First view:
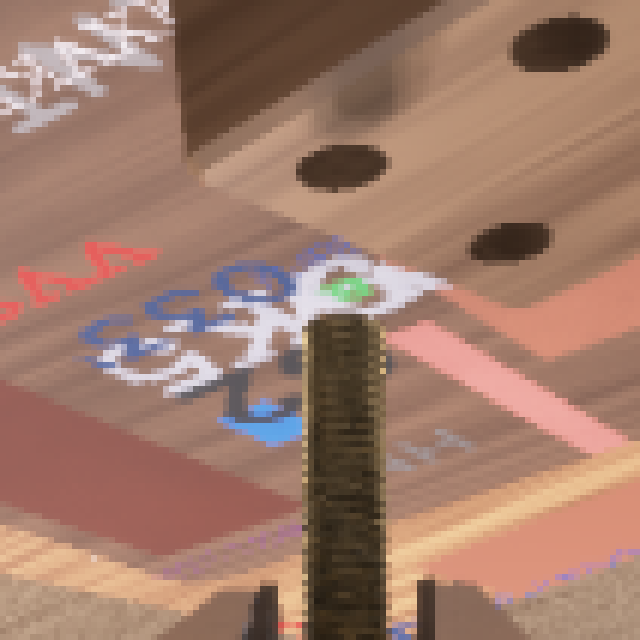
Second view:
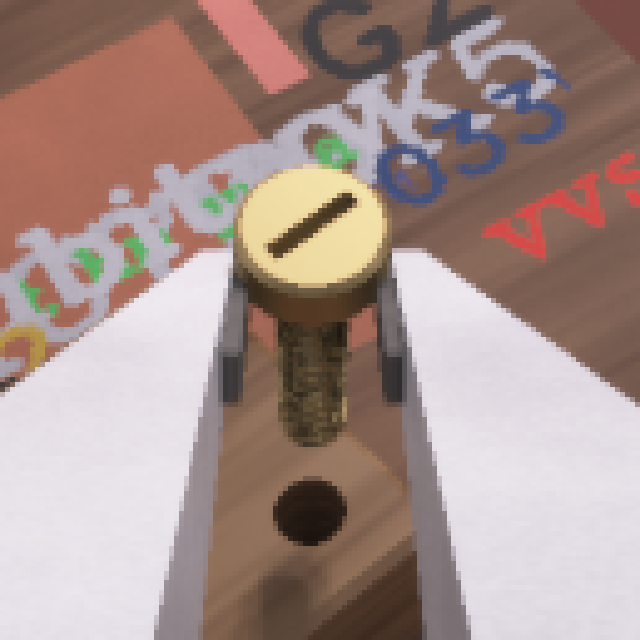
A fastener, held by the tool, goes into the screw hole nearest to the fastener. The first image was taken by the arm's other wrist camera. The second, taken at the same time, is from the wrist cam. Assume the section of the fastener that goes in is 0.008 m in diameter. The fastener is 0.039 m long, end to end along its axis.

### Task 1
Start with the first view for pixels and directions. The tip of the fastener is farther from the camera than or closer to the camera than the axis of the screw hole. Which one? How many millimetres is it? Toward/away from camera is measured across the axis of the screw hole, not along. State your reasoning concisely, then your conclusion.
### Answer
The first view: tip at (343, 329), screw hole at (342, 168)
The second view: tip at (312, 418), screw hole at (309, 511)
Let g be the gap along the axis, d the offset away from the first view's camera, and s the offset to the right in the first view
s ≈ -1.9 mm
In the first view it looks 14.8 mm out along the axis: 0.87 g + 0.49 d = 14.8
In the second view it looks 10.2 mm out along the axis: 0.47 g + 0.86 d + 0.19 s = 10.2
Solving: g = 14.6 mm, d = 4.3 mm
Answer: 4.3 mm farther
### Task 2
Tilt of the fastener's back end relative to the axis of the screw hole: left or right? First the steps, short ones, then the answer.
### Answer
Tip at (343, 329)
20 mm back along its center line: (345, 528)
If it were straight, that would be at (370, 530)
The difference has a component of 24.5 px left
At about 11.22 px/mm, that's 24.5 / 11.22 = 2.2 mm
Its back end leans asin(2.2 / 20) = 6° that way, so its tip points right
Answer: Left
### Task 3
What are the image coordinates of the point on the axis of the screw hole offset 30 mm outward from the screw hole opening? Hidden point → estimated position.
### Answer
(383, 462)
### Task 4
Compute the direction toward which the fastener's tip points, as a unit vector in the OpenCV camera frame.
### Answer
[-0.02, -0.90, 0.44]
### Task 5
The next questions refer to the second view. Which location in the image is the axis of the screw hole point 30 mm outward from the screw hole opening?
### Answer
(278, 381)
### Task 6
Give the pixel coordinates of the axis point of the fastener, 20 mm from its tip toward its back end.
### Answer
(312, 329)
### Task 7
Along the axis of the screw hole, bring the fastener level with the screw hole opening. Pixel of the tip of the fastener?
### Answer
(325, 478)
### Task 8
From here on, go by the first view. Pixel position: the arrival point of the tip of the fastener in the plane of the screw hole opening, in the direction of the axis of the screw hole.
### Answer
(325, 193)
